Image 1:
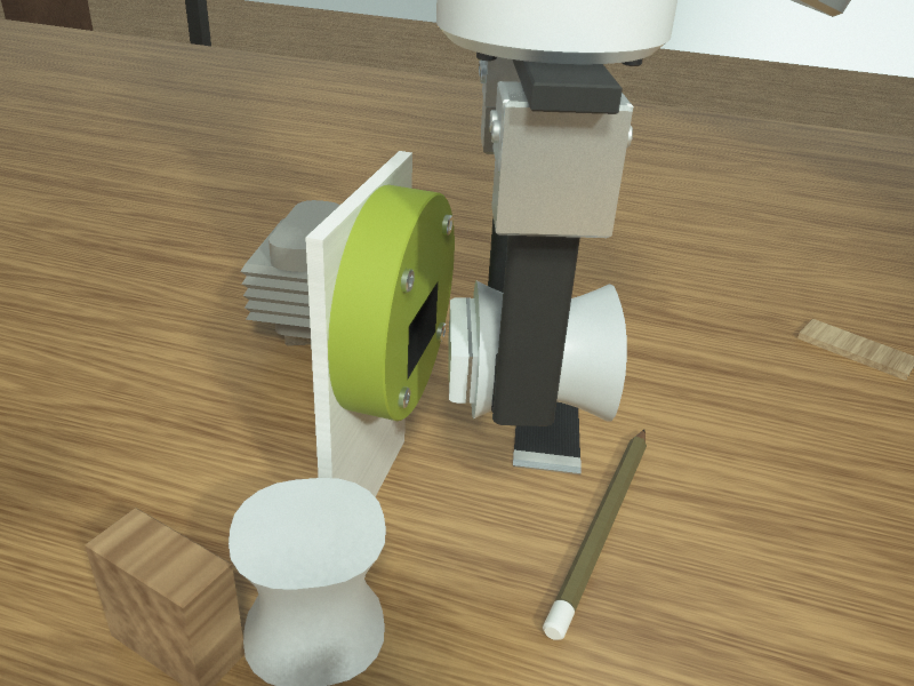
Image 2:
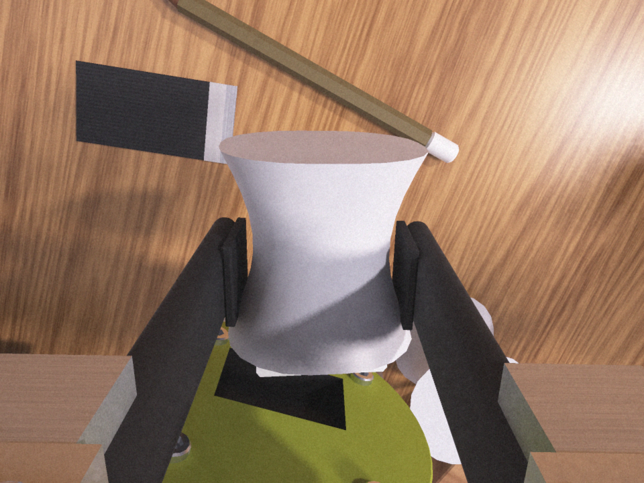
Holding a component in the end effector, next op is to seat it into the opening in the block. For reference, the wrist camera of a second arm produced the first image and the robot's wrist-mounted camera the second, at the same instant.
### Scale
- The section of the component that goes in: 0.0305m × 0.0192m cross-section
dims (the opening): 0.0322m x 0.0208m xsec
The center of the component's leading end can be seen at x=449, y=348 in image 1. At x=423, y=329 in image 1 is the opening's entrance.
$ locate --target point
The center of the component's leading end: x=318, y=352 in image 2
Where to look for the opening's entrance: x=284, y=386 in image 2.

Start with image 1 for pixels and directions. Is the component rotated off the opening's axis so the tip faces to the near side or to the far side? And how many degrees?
Near side, 13.5°

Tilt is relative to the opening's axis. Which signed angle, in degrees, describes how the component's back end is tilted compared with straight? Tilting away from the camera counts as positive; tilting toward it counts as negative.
+13.5°

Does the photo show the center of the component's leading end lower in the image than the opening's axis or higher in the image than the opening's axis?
Lower

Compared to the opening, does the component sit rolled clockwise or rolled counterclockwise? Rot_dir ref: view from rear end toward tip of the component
Counterclockwise

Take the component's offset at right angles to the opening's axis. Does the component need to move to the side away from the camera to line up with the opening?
Yes

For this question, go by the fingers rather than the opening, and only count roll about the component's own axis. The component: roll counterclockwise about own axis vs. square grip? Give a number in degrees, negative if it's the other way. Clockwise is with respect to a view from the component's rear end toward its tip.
6.1

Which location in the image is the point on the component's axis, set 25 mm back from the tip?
x=526, y=350

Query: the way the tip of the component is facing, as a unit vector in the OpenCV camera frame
[-1.00, -0.02, -0.04]

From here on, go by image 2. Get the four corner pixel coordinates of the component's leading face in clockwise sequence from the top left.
x=260, y=335, x=368, y=331, x=382, y=371, x=259, y=377

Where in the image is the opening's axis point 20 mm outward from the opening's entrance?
x=307, y=319

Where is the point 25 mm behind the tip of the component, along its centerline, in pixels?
x=320, y=260

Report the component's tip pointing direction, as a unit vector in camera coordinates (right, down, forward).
[-0.02, 0.94, 0.34]

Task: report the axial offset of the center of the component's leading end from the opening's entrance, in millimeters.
10.9 mm

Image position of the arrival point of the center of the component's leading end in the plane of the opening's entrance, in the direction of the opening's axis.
x=305, y=387

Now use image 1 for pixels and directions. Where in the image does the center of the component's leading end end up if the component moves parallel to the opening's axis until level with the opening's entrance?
x=417, y=342

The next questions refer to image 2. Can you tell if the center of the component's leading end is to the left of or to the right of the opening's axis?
Right
